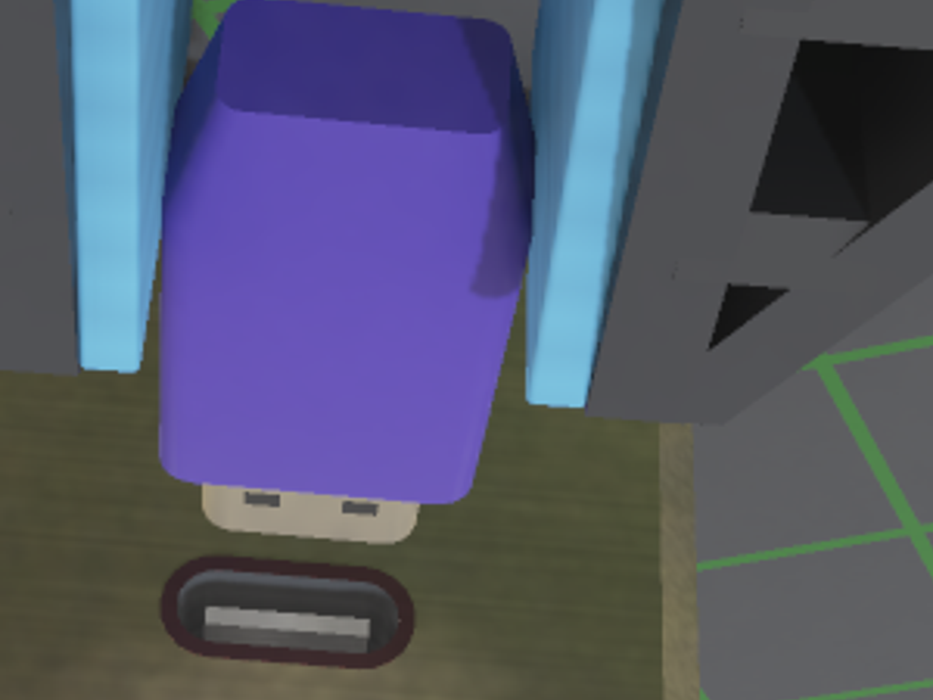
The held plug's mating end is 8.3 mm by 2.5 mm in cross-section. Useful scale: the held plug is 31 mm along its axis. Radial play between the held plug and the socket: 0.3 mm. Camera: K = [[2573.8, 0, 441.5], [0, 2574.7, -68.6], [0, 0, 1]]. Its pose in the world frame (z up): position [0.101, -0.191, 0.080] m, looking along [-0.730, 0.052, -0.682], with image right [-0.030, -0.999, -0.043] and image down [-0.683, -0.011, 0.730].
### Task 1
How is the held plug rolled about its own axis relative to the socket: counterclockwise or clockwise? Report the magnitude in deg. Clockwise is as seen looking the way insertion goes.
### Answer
0°
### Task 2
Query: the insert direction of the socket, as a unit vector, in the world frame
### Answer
[-0.99, 0.12, 0.00]
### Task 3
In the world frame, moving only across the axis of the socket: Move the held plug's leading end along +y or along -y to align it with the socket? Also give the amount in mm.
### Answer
+y, 0.5 mm
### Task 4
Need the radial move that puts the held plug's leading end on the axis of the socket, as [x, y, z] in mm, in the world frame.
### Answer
[0.1, 0.5, 0.7]
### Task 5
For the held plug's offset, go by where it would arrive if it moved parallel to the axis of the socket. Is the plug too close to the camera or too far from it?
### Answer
Too far
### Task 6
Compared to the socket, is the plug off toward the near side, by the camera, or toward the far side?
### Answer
Toward the far side, 0.7 mm.
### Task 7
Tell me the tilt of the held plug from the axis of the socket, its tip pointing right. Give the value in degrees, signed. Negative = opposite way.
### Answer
-1
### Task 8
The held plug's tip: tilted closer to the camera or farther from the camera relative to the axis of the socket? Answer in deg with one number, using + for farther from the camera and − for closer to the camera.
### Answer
7
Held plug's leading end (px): (309,508)
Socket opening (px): (288,611)
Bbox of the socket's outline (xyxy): [177, 570, 397, 653]
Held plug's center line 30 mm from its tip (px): (362,88)
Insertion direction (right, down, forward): [-0.09, 0.68, 0.73]
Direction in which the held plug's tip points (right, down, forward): [-0.09, 0.59, 0.80]
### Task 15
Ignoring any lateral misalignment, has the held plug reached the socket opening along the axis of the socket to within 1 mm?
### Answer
No
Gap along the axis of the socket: 7.0 mm
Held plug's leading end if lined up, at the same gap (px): (295,522)
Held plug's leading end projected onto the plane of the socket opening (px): (301,598)
